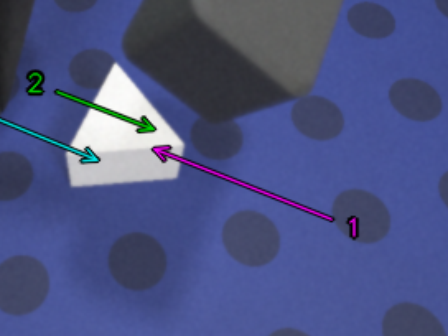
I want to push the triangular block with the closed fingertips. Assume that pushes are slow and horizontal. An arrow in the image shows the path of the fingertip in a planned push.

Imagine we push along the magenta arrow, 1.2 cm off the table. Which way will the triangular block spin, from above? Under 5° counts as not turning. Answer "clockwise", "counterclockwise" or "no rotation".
no rotation
